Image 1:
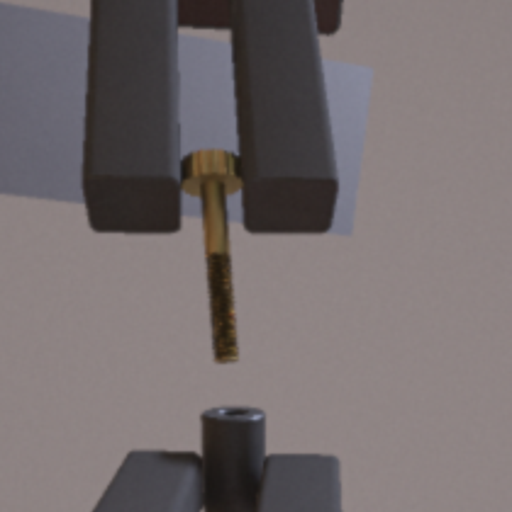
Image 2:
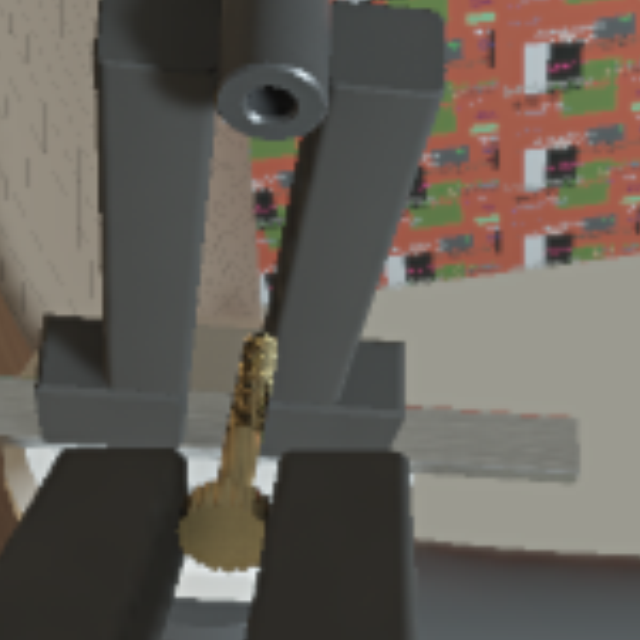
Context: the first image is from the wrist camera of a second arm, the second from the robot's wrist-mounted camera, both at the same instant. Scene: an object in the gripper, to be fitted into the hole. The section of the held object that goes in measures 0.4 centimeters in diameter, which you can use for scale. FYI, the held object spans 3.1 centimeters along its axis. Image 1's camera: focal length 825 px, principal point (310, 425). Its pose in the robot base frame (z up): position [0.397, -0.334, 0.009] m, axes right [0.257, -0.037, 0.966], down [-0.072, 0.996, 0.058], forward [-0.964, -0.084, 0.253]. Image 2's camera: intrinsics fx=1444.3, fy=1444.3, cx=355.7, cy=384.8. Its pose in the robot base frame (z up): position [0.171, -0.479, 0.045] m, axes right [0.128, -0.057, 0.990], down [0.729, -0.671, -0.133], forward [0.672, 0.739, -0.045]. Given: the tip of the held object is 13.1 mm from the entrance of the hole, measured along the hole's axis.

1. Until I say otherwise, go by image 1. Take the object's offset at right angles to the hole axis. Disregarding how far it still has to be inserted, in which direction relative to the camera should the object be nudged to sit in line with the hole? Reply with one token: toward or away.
away

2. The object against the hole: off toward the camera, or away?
toward the camera

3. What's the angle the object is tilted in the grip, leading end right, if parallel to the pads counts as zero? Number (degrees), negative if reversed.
2.6

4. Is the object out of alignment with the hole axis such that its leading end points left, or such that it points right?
right

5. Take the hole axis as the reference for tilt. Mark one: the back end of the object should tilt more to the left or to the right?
right

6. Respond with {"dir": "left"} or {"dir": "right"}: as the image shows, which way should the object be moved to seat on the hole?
{"dir": "right"}

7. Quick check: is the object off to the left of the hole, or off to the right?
It's off to the left.

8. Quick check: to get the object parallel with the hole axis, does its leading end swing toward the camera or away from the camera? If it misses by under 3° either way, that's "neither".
away

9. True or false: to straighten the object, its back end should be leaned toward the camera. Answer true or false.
true
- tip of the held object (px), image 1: (226, 360)
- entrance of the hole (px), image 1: (233, 412)
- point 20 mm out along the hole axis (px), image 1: (231, 301)
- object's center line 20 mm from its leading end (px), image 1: (216, 230)
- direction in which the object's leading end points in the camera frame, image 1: [0.09, 0.99, -0.11]
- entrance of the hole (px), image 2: (270, 105)
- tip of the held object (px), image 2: (260, 346)
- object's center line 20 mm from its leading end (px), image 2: (238, 465)
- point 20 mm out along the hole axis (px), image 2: (260, 263)
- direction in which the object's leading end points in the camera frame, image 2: [0.07, -0.64, 0.77]
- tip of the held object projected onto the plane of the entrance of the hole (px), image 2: (266, 252)
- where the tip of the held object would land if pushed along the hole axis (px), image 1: (228, 447)

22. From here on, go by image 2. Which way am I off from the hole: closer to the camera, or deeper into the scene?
Deeper into the scene.
